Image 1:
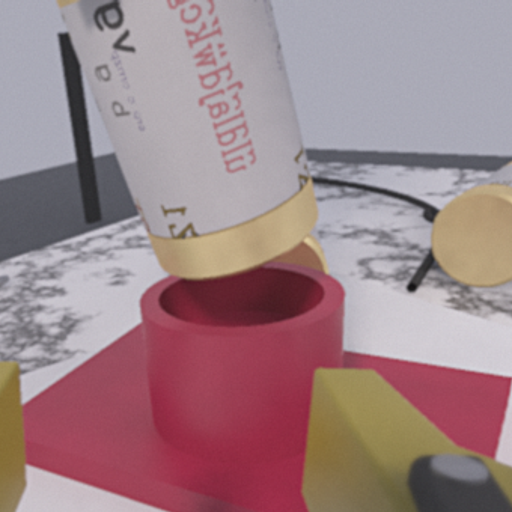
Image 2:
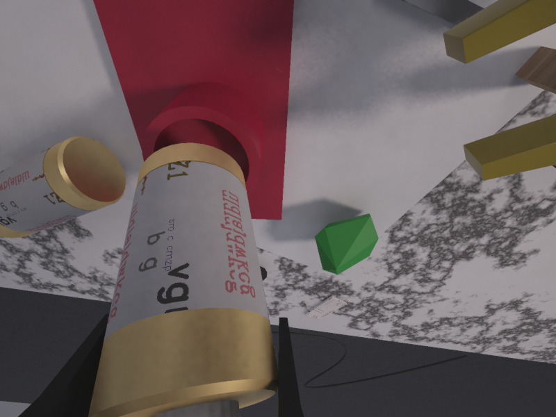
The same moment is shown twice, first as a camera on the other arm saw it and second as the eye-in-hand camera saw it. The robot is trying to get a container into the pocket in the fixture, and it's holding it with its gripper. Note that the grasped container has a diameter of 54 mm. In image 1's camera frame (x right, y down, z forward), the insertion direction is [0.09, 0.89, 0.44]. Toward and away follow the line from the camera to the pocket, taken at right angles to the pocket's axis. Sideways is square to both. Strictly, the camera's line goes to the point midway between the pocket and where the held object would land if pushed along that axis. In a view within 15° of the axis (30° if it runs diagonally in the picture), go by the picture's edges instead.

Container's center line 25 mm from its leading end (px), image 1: (215, 167)
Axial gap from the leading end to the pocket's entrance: 19.0 mm
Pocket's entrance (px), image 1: (240, 293)
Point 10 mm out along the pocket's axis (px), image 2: (198, 174)
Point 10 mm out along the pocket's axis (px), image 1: (238, 265)
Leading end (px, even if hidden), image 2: (194, 183)
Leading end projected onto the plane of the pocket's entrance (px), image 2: (202, 165)
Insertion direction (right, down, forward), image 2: [0.03, -0.64, 0.77]
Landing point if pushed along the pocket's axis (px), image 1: (239, 293)
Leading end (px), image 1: (237, 239)
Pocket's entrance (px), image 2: (202, 165)
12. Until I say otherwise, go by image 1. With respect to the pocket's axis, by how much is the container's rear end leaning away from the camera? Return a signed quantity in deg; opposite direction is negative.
-7.4
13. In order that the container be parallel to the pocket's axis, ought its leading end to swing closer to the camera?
Yes
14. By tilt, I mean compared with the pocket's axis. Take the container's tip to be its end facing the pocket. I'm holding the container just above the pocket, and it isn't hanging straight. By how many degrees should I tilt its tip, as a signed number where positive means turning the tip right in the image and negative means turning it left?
-13.7°
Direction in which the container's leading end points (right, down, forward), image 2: [-0.19, -0.74, 0.64]
